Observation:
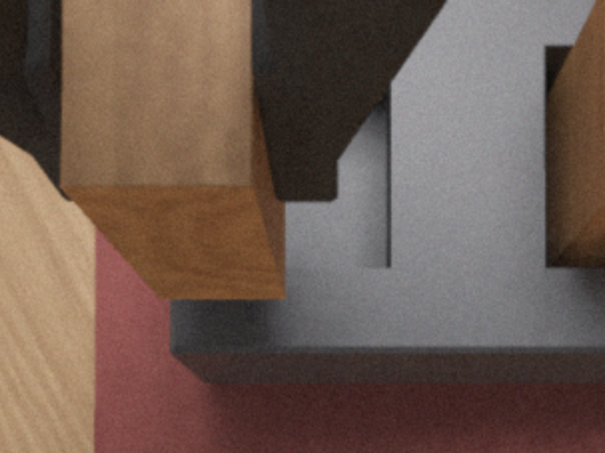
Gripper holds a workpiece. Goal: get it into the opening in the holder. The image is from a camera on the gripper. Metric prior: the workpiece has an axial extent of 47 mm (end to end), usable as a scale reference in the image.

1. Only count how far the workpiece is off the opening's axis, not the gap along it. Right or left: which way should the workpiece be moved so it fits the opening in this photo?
right

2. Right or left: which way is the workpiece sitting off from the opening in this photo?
left

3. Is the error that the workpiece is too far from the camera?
No

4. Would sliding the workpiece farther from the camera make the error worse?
No
